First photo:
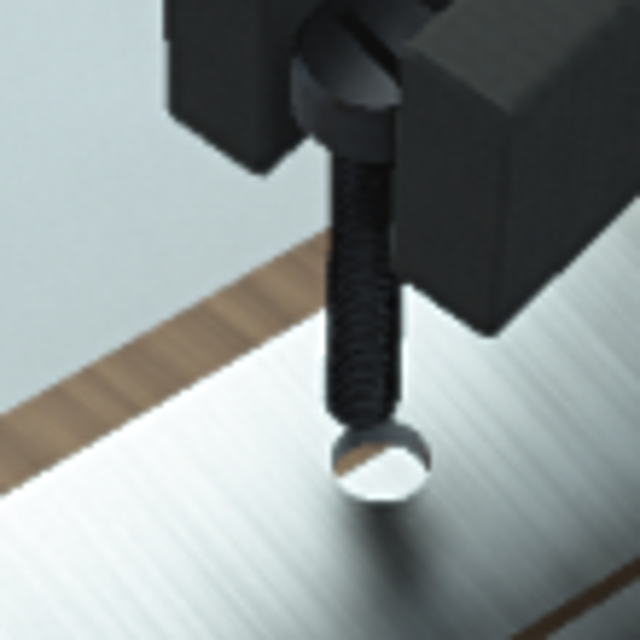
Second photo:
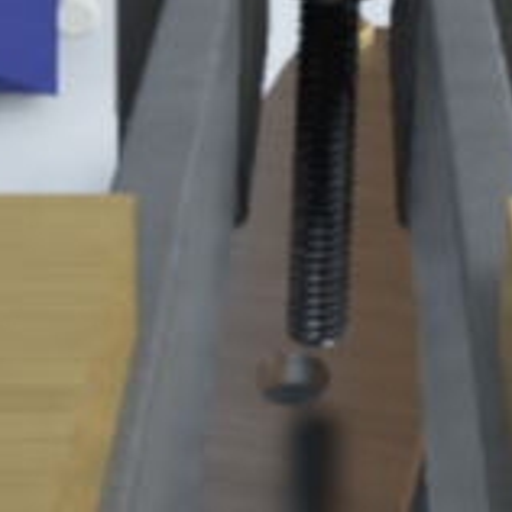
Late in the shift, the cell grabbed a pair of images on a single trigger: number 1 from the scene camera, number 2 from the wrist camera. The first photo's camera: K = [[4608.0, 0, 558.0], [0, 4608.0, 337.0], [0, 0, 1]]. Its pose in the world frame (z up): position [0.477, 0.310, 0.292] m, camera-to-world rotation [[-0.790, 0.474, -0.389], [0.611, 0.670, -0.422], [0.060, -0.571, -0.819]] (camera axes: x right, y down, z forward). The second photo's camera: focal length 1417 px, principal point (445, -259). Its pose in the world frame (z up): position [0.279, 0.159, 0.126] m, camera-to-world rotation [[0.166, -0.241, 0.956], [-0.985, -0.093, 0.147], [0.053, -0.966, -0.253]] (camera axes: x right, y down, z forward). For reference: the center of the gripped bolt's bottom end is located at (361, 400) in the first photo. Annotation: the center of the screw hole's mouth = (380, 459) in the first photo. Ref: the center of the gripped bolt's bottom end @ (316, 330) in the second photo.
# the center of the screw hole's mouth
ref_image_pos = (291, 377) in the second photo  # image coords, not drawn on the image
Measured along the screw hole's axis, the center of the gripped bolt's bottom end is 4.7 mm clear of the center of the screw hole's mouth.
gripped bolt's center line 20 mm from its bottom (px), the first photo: (368, 212)
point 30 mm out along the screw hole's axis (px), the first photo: (395, 178)
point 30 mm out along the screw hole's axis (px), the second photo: (301, 45)
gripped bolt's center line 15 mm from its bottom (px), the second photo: (323, 166)
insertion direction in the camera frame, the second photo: [-0.05, 0.97, 0.25]
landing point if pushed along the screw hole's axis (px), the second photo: (315, 379)
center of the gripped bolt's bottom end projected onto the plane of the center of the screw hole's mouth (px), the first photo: (359, 440)
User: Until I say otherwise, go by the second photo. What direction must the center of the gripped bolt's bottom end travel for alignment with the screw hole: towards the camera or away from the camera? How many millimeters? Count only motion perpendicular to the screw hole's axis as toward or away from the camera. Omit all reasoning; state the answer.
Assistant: 0 mm
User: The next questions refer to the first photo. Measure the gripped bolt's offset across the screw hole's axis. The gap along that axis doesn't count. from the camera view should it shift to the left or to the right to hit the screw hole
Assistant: to the right
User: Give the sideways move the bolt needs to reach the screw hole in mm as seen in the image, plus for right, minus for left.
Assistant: +1 mm
